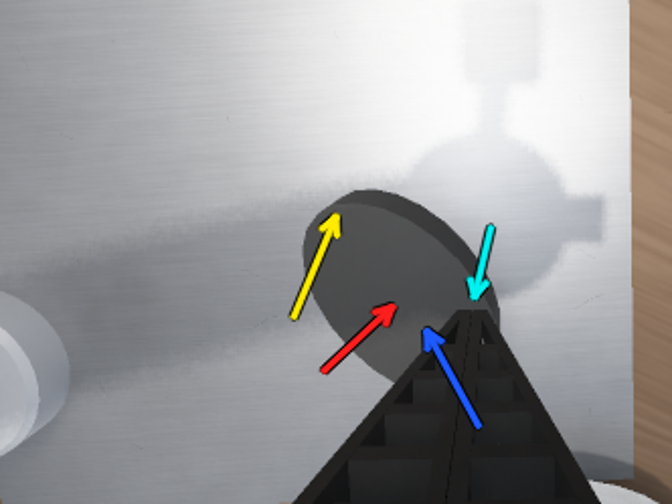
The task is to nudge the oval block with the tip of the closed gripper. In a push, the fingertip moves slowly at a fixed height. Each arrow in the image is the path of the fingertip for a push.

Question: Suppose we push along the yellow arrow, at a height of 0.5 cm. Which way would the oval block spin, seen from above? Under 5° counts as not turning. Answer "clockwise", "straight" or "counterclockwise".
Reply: clockwise
